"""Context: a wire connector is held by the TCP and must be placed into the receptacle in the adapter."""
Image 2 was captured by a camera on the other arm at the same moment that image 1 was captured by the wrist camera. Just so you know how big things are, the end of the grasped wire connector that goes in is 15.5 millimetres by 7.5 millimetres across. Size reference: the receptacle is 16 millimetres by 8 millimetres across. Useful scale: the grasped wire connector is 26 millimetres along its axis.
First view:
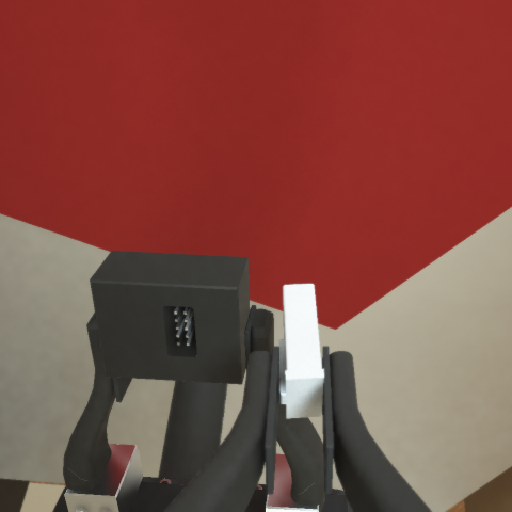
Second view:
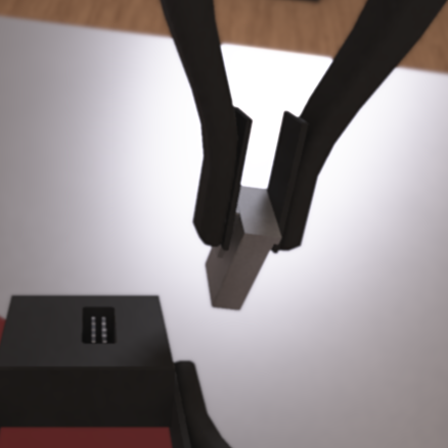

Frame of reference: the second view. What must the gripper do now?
Swing the wire connector's back end 11° left and 18° to the far side, pivoting on its tip. Shift the wire connector 29.0 mm left and 17.2 mm to the near side. Then push it straight in.
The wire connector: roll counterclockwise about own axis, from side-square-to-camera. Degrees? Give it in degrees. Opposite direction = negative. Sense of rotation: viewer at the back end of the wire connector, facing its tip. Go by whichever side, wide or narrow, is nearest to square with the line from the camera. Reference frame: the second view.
24
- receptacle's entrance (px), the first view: (180, 332)
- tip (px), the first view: (298, 303)
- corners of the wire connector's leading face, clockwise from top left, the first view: (282, 284), (314, 282), (312, 321), (283, 322)
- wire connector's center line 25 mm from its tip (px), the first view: (304, 395)
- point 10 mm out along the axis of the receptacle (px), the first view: (169, 356)
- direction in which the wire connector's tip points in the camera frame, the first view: [-0.08, -0.71, 0.70]
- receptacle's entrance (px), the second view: (98, 324)
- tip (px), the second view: (221, 286)
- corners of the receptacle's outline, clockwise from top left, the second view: (82, 306), (114, 306), (117, 343), (81, 343)
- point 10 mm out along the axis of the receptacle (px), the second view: (99, 286)
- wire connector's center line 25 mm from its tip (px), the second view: (254, 212)
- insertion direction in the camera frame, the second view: [0.00, 0.91, 0.42]
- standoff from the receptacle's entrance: 3.0 mm
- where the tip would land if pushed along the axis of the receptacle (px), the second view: (220, 296)
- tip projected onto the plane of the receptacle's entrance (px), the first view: (299, 296)
